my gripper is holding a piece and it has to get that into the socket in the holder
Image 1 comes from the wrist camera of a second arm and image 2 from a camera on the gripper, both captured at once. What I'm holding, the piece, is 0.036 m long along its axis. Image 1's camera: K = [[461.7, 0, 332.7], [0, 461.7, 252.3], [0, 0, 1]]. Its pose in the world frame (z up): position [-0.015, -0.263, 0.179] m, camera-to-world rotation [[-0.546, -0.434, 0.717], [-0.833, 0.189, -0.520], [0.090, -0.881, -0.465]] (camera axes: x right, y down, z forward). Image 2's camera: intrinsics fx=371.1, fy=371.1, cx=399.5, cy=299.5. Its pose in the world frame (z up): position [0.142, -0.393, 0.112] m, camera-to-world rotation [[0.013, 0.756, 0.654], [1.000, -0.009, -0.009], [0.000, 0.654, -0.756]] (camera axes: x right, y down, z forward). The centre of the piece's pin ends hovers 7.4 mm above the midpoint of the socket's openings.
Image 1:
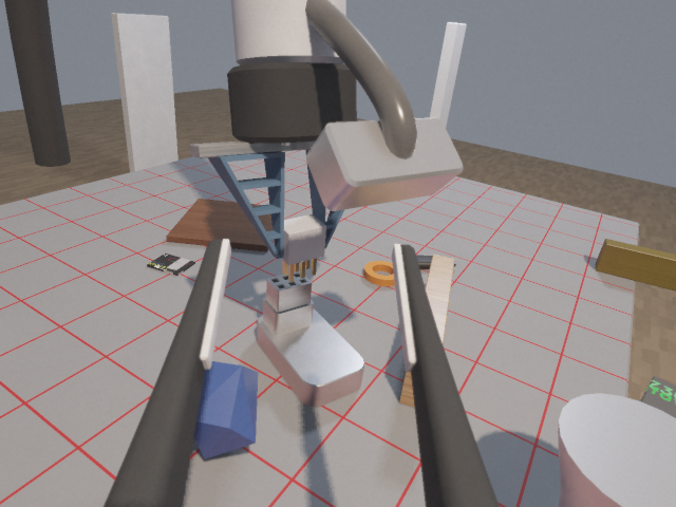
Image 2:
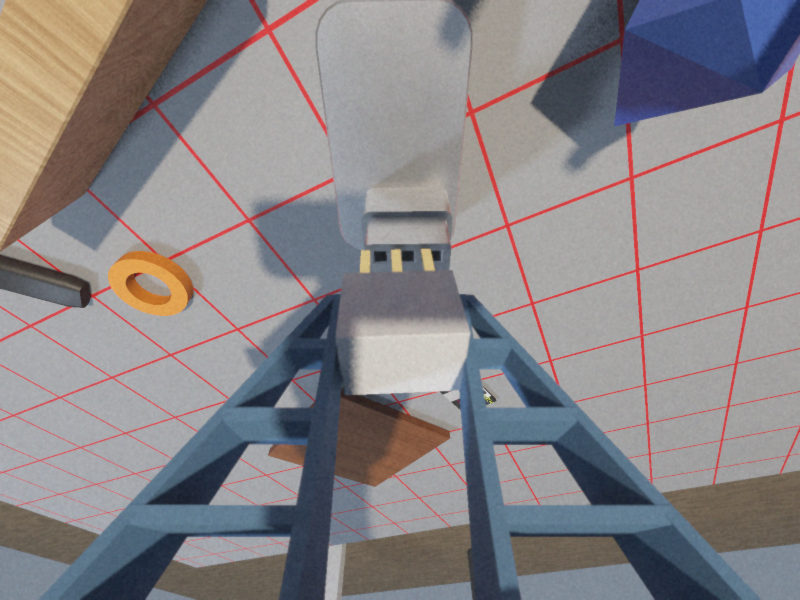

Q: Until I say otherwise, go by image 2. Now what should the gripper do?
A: Swing the piece's rear end 3° left and 2° away from the camera, pivoting on its tip. Move the piece 0.3 cm right and 0.6 cm away from the camera. Then slide it straight in.
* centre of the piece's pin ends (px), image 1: (299, 274)
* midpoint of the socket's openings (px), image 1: (289, 280)
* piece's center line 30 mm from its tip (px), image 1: (300, 232)
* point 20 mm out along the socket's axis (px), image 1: (290, 253)
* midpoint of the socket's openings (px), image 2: (407, 268)
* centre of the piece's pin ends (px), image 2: (395, 266)
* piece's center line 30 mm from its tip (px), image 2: (401, 344)
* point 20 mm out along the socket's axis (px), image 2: (408, 313)
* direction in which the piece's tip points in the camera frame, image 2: [-0.05, -0.62, 0.78]
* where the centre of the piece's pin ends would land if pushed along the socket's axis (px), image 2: (396, 251)
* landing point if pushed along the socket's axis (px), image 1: (298, 283)
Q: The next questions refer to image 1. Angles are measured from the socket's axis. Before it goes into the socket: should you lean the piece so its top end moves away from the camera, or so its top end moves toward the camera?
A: away
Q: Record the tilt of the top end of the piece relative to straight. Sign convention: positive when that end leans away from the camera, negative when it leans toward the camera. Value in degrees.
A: -3°
